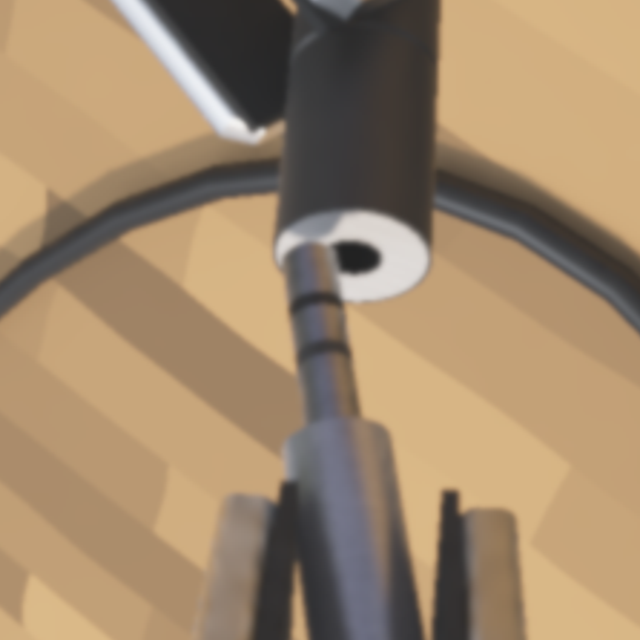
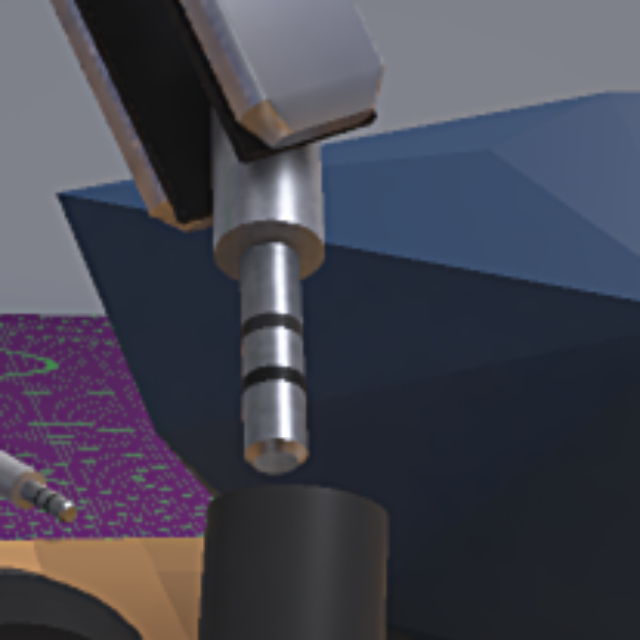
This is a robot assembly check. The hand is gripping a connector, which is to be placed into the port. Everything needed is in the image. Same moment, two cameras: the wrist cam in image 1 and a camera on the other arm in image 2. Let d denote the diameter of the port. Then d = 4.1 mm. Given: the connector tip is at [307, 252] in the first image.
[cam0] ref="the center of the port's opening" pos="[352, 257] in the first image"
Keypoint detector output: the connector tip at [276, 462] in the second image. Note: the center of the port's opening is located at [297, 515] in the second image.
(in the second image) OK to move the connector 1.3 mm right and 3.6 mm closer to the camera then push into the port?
Not yet. That move goes the wrong way. Swing the connector's back end 5 deg right and 10 deg closer to the camera, pivoting on its tip. Shift the connector 1.3 mm right and 3.6 mm farther from the camera. Then guide it straight in.
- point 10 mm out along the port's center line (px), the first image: [342, 390]
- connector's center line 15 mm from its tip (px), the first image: [339, 460]
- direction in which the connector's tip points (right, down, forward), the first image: [-0.16, -0.83, 0.54]
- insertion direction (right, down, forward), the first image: [0.03, -0.83, 0.55]
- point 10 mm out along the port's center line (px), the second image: [306, 351]
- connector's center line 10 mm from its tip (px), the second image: [271, 310]
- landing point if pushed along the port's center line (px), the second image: [274, 493]
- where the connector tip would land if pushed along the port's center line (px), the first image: [309, 229]
